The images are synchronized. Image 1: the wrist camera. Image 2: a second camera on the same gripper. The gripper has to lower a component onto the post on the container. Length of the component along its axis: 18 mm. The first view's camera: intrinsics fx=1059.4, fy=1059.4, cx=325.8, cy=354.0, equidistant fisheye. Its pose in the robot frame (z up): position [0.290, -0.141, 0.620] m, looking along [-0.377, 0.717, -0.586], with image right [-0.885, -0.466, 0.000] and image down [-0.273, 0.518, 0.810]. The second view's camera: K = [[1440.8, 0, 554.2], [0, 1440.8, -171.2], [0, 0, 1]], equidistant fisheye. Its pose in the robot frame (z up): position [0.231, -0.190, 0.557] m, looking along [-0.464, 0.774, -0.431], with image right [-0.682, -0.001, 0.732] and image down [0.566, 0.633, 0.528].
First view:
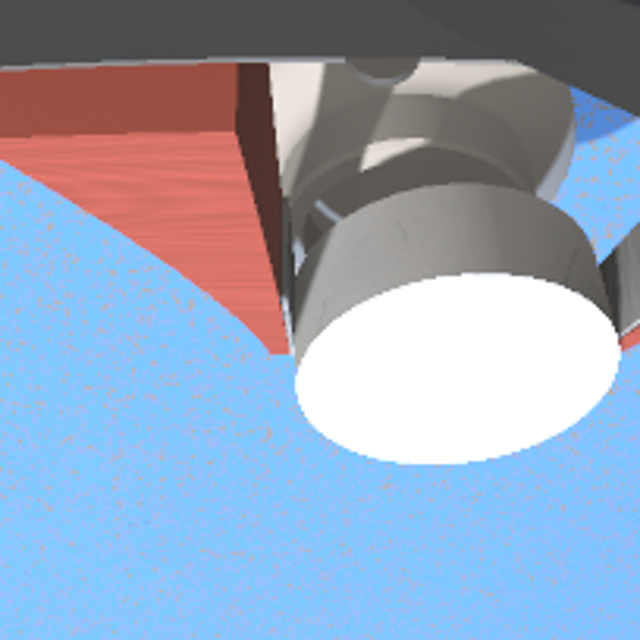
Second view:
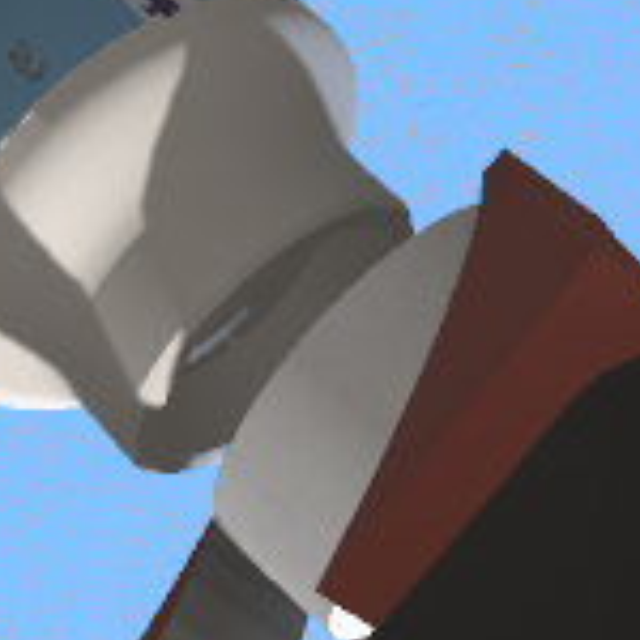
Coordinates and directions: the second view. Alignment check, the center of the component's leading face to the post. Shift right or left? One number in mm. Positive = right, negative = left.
-5.5
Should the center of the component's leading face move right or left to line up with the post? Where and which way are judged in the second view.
Left
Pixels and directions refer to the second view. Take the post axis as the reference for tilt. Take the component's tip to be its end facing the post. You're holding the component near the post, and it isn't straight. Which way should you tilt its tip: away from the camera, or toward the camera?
toward
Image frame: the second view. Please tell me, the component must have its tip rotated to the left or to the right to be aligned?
To the right.
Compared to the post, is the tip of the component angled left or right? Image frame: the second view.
Left.
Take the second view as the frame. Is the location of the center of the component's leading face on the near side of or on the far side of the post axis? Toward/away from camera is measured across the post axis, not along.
Near side
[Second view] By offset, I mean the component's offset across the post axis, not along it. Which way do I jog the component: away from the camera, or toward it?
away
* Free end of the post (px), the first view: [410, 238]
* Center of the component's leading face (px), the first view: [446, 292]
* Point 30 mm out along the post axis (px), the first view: [419, 381]
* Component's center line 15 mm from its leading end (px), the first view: [457, 364]
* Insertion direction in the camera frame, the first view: [0.00, -0.81, 0.59]
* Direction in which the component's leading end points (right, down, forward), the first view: [-0.05, -0.80, 0.59]
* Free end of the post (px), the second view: [280, 345]
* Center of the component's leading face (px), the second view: [376, 374]
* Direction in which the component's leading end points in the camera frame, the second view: [-0.76, -0.49, 0.44]
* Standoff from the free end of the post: 11.4 mm
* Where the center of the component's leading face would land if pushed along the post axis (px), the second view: [310, 311]
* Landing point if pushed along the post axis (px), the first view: [441, 242]
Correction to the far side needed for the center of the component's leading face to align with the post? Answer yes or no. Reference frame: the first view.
No
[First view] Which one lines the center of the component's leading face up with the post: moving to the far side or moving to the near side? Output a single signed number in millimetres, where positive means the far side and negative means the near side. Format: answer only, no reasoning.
-1.5
